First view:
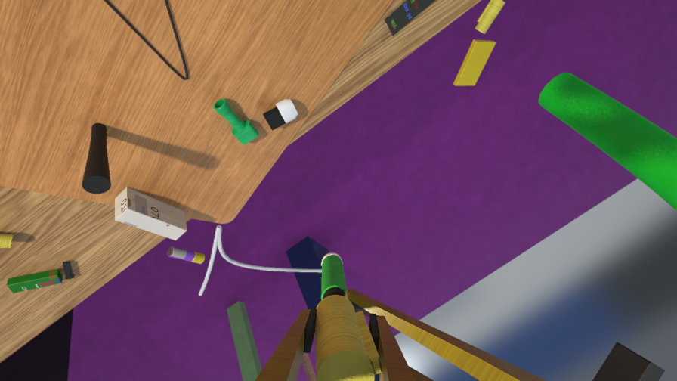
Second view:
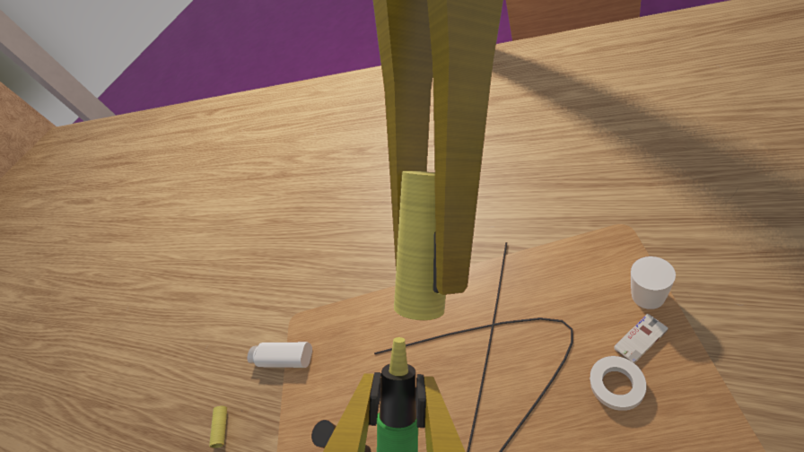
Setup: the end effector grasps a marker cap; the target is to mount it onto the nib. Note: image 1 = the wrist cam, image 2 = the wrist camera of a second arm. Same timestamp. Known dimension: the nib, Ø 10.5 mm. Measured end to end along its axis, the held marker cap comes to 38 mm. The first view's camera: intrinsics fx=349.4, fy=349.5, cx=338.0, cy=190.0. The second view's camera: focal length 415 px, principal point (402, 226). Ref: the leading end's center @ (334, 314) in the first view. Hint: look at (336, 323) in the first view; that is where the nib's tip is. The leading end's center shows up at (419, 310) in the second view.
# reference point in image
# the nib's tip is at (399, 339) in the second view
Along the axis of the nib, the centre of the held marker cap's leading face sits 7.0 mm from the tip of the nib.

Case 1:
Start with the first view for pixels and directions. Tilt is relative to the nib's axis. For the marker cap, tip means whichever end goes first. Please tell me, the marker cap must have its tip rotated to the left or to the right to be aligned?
To the right.
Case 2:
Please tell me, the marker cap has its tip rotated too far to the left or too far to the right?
Too far to the left.
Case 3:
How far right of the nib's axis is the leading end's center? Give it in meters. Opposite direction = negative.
-0.0003
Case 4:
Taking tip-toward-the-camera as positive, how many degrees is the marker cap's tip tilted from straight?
-2 degrees
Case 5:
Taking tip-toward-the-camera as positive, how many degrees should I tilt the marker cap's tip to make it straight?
2 degrees
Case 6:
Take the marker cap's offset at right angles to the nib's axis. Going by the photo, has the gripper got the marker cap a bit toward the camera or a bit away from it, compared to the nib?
A bit toward the camera, 6.7 mm.
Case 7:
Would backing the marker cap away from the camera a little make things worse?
No
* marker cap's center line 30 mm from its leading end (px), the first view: (342, 360)
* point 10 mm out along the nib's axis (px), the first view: (337, 336)
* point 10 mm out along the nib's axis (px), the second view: (399, 304)
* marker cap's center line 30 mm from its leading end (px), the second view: (427, 203)
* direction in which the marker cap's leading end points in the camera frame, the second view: [-0.06, 0.98, 0.19]
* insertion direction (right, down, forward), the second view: [-0.02, 0.99, 0.17]
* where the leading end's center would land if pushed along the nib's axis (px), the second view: (418, 334)
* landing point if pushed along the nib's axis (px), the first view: (334, 305)
